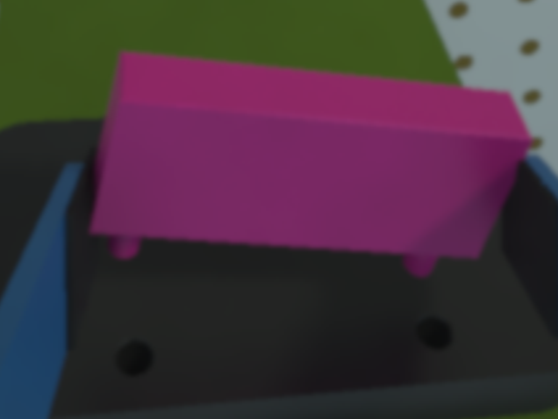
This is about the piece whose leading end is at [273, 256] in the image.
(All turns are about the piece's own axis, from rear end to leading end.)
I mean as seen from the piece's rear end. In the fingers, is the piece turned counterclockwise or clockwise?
Counterclockwise

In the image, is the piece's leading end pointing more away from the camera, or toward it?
Away
